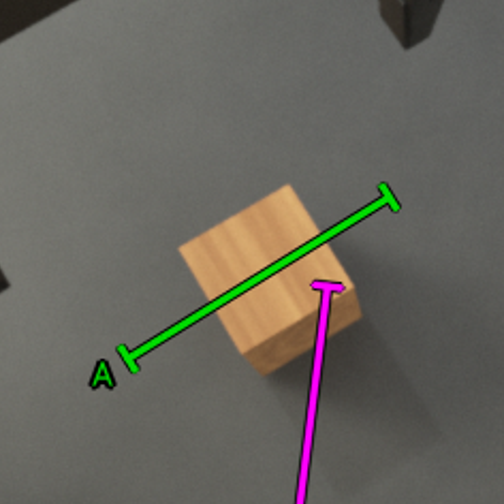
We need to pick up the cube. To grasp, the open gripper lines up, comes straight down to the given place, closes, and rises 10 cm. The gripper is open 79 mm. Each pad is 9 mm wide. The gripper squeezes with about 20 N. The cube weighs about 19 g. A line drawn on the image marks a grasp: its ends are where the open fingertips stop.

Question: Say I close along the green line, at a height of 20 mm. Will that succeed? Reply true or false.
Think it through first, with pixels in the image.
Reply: Open fingertips: (128, 358) and (389, 197)
Way in: clear.
The fingers overlap it by 12 mm from their tips.
Width at the pads: 31 mm
Once gripped, the pads press on it head-on.
Weight: about 19 g
Center of mass: (275, 284), 3 mm horizontally from the middle of where it's gripped
The pads can hold that.
Answer: true
